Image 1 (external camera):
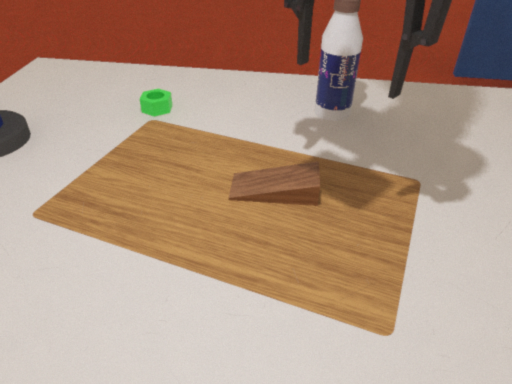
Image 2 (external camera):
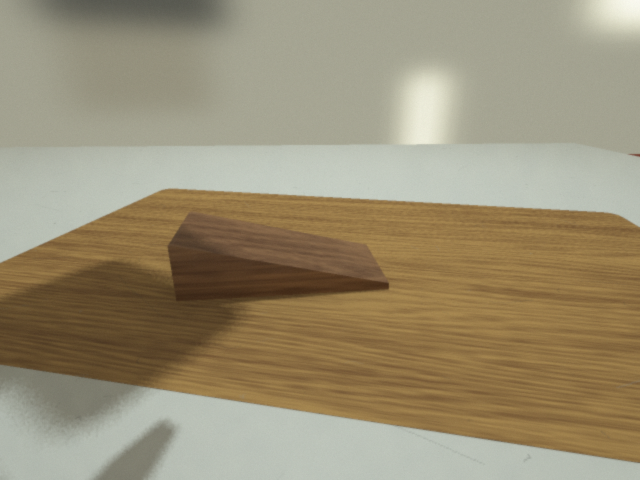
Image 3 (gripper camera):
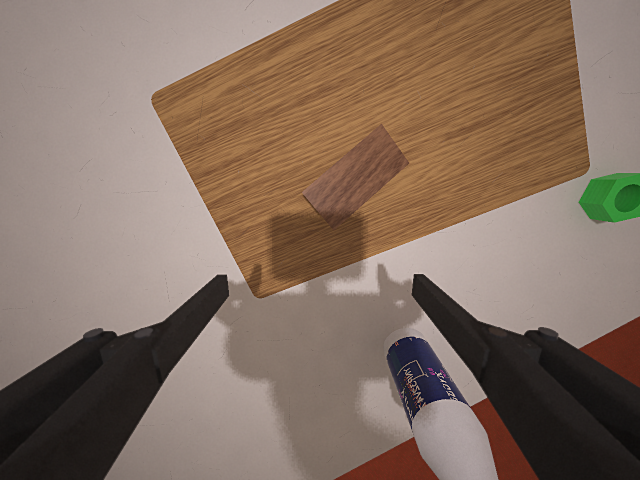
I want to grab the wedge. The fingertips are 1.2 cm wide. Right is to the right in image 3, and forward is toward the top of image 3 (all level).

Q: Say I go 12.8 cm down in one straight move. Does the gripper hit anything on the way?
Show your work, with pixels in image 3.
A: Path of the gripper's tip: (320, 285) to (320, 230)
Height above the table: 11.8 cm to -1.1 cm
After 11.8 cm, a finger hits the table at (368, 227).
Answer: Yes
